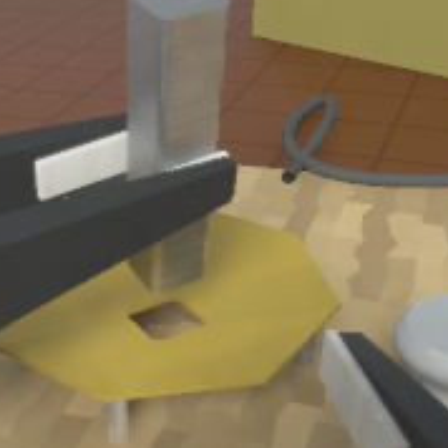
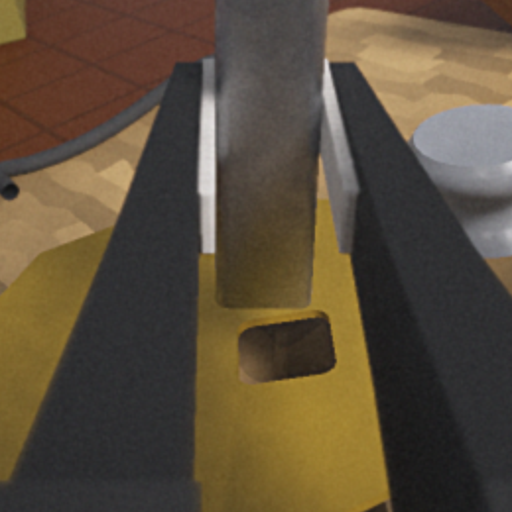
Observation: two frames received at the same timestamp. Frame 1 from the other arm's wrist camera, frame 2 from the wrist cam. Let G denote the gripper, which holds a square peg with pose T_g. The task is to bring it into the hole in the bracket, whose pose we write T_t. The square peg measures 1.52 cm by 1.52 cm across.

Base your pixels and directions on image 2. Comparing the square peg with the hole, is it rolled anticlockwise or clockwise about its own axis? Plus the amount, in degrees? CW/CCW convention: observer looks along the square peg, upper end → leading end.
1.0° clockwise

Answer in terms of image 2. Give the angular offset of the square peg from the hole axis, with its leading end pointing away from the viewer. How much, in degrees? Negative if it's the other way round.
4.3

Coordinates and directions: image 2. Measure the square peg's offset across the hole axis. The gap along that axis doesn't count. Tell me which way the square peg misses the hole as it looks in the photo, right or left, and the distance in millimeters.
Left, 1.4 millimeters

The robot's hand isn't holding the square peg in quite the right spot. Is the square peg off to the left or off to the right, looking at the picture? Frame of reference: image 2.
It's off to the left.
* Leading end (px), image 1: (165, 268)
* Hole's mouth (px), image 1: (166, 317)
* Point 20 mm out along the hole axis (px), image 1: (164, 249)
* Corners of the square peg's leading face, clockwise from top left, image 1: (123, 260), (175, 241), (207, 276), (154, 296)
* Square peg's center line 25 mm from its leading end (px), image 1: (169, 185)
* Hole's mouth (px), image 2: (284, 345)
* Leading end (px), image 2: (262, 277)
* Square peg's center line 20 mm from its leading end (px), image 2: (265, 174)
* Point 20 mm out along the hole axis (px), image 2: (264, 247)
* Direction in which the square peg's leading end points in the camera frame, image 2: [0.00, 0.89, 0.45]
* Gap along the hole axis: 13.7 mm
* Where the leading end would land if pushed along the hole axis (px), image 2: (276, 343)
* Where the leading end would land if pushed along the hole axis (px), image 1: (165, 313)
